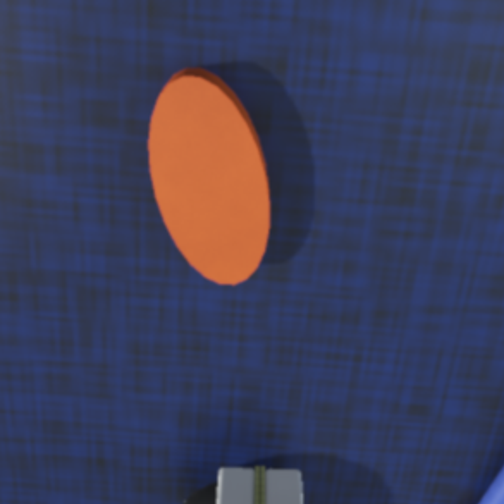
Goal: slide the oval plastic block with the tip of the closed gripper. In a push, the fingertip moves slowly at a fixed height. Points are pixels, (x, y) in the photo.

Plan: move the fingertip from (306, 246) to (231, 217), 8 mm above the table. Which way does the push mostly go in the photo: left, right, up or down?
left

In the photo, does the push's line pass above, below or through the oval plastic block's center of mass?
Below it

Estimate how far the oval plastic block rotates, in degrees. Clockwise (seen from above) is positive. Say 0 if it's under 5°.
13
